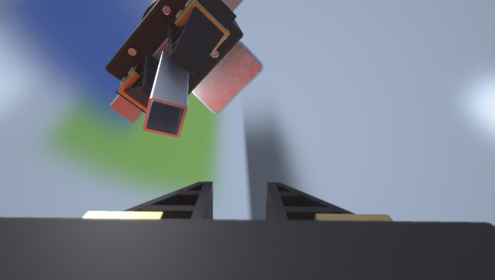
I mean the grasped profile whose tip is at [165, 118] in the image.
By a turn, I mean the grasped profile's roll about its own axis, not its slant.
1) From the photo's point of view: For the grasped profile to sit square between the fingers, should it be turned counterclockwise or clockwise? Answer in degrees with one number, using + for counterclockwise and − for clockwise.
-25
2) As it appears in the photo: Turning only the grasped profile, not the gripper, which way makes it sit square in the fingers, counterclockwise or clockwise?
clockwise
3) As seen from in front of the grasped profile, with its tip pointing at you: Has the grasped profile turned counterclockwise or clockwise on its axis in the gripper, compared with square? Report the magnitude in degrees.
25 degrees counterclockwise
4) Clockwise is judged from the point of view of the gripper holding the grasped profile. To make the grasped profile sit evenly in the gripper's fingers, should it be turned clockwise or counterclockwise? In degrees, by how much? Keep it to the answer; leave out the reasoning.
25 degrees counterclockwise
